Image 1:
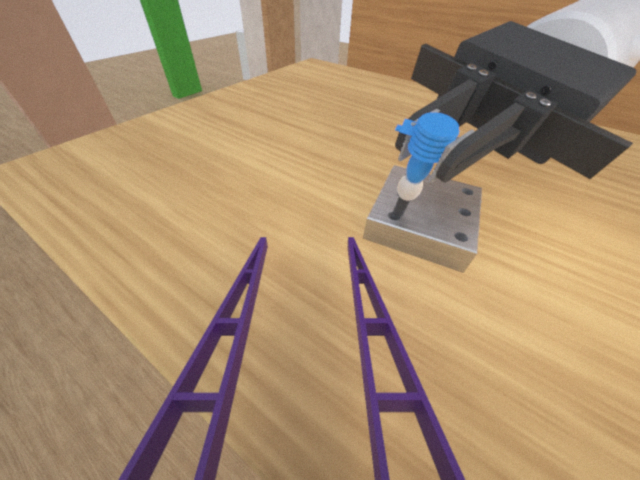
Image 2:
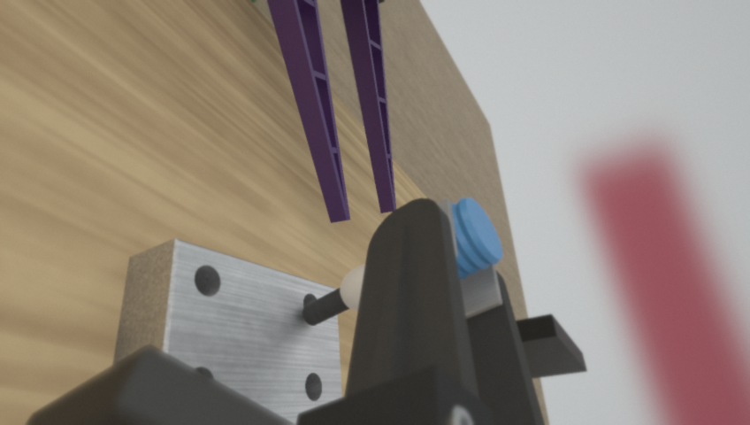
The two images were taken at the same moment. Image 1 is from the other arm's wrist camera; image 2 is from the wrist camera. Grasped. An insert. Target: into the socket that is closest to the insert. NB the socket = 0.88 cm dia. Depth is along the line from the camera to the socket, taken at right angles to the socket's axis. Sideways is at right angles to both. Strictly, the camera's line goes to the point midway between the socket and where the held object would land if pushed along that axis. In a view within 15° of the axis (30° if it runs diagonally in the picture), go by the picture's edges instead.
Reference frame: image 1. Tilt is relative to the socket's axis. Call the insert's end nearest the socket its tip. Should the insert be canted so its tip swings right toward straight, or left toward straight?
Right
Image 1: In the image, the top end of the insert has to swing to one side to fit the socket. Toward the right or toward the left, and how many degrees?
Toward the left, 5°
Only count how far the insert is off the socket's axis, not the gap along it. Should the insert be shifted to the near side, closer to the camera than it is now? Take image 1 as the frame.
Yes
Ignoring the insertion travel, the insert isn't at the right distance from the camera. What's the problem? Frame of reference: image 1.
It's too far from the camera.
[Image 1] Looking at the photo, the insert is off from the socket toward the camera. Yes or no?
No
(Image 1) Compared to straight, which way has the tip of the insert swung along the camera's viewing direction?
Away from the camera
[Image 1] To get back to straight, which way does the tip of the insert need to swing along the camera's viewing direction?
Toward the camera
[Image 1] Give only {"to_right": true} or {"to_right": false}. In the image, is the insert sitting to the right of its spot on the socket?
{"to_right": true}
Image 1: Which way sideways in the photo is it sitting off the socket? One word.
right
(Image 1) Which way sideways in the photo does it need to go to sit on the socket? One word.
left
